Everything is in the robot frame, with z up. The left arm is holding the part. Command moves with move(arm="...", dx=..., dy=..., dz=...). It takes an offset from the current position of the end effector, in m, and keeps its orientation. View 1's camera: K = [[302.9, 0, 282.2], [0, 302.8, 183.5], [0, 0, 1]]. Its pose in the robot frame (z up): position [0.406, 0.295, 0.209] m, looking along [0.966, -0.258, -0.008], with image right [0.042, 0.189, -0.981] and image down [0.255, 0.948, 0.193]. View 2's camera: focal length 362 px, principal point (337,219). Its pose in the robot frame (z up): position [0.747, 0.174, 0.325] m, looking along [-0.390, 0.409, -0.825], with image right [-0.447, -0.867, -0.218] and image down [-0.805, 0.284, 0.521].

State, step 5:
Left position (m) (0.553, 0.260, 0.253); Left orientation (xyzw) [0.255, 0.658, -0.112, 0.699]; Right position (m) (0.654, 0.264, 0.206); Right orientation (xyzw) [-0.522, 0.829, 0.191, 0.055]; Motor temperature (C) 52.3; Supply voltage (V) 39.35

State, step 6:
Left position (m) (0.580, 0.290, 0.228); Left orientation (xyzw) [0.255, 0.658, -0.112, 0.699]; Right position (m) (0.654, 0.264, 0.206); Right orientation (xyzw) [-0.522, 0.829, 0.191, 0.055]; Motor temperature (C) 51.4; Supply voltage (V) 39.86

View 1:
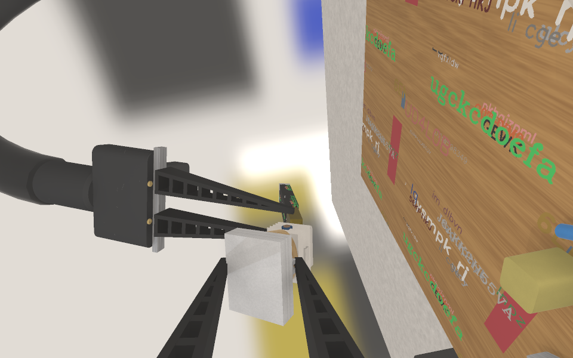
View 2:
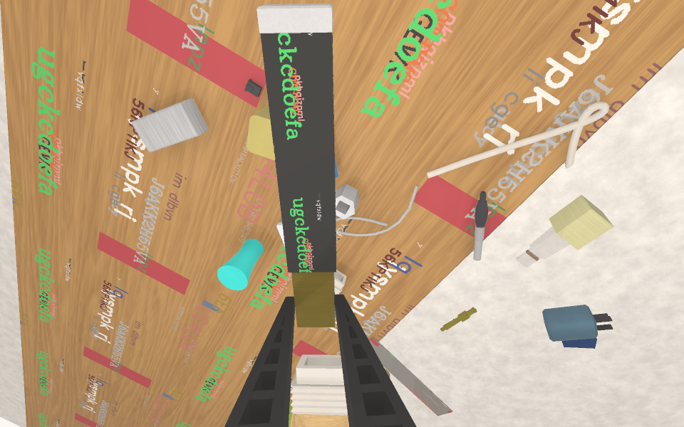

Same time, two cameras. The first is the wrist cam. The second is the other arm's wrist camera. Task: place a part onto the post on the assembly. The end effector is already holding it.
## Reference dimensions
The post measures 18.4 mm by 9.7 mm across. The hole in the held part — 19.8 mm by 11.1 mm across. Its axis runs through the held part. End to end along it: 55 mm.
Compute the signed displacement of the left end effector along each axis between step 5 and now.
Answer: (0.027, 0.030, -0.025)

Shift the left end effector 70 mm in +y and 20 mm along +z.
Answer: move(arm="left", dx=0.000, dy=0.070, dz=0.020)

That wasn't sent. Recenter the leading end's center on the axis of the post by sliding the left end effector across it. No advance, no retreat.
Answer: move(arm="left", dx=0.001, dy=0.002, dz=0.000)
